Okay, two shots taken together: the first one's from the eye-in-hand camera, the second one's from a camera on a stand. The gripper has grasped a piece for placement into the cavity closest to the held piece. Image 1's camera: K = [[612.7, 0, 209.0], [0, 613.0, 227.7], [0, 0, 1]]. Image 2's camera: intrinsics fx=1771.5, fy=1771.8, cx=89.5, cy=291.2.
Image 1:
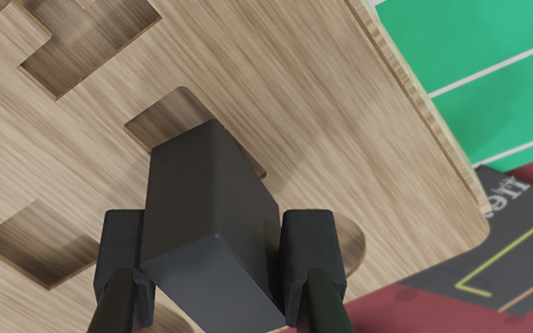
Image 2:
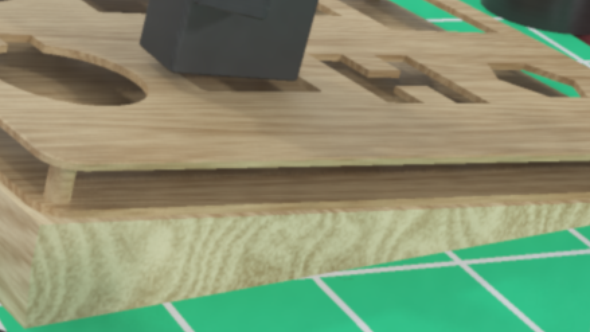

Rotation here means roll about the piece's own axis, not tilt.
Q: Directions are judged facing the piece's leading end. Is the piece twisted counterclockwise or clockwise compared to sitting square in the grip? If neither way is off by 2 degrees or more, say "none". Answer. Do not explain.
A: clockwise
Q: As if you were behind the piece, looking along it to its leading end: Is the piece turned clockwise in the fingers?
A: no
